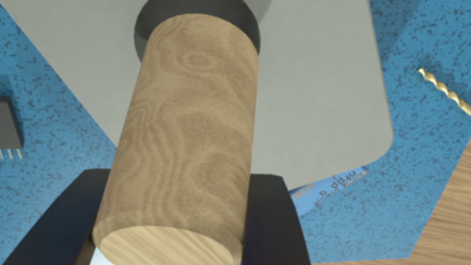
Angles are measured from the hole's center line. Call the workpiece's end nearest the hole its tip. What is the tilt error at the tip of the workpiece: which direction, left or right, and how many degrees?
Right, 9°
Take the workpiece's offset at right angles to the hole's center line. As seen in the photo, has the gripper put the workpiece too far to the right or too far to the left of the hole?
It has put it too far to the right.
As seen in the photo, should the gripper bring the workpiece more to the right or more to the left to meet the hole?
It should bring it more to the left.
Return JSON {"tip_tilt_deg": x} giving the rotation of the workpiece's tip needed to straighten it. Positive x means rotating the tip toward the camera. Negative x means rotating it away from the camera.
{"tip_tilt_deg": -11}
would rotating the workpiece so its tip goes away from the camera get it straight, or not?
yes
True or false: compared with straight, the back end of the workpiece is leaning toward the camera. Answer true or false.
false
